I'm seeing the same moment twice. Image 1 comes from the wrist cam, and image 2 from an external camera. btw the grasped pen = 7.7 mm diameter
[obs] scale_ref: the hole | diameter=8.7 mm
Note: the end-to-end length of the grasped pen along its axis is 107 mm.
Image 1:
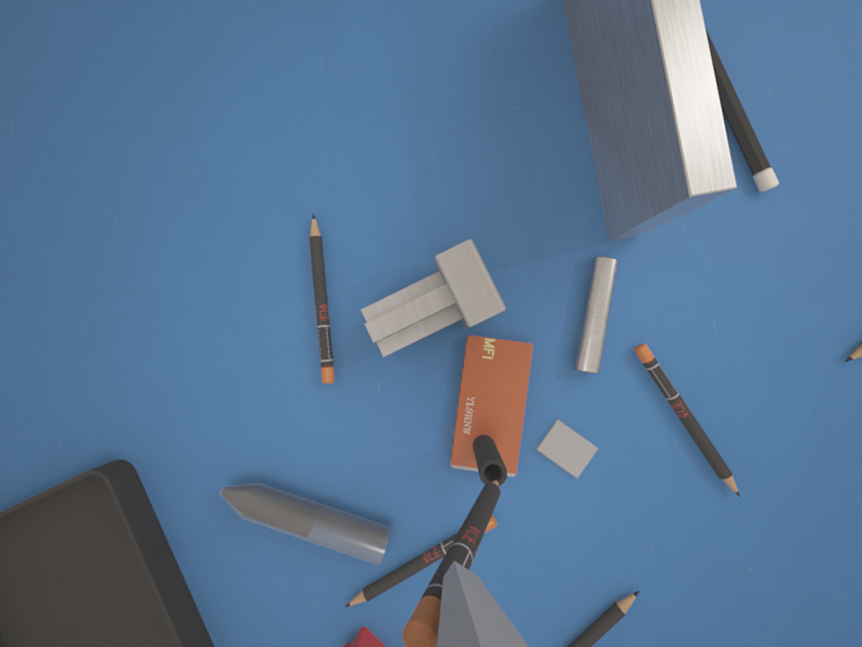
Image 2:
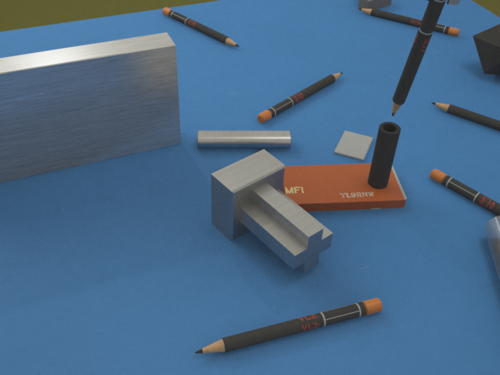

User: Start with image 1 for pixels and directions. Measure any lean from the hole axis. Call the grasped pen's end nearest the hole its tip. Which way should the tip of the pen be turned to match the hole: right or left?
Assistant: Left
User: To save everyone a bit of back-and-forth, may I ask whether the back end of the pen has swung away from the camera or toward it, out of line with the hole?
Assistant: Toward
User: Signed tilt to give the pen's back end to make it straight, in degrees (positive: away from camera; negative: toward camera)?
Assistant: +7.8°
